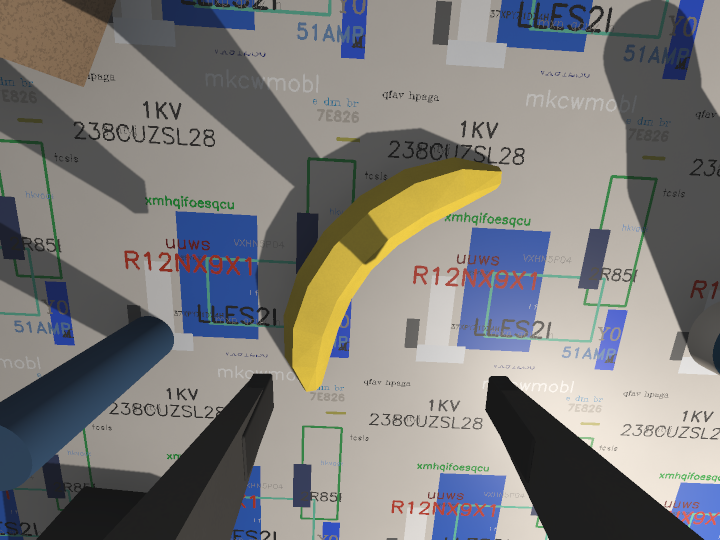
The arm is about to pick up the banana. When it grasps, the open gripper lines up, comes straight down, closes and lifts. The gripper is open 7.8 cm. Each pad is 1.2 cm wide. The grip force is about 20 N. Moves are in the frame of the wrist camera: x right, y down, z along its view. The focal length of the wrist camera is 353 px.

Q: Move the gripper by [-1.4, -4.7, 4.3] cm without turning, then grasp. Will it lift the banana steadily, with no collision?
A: No.

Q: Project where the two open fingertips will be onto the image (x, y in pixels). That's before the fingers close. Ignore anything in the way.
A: [266, 264] and [426, 267]
